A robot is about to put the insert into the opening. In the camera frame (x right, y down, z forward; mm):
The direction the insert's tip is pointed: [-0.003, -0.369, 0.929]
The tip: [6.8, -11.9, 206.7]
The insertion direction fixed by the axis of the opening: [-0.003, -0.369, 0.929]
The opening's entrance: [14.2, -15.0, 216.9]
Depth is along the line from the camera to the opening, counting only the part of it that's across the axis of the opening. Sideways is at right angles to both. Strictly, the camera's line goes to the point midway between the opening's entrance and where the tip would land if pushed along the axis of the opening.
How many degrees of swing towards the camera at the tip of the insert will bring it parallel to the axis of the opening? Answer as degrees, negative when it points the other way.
0

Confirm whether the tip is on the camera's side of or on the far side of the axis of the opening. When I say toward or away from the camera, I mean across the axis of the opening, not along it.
camera's side

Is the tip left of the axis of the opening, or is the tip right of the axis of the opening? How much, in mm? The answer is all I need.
left, 7 mm
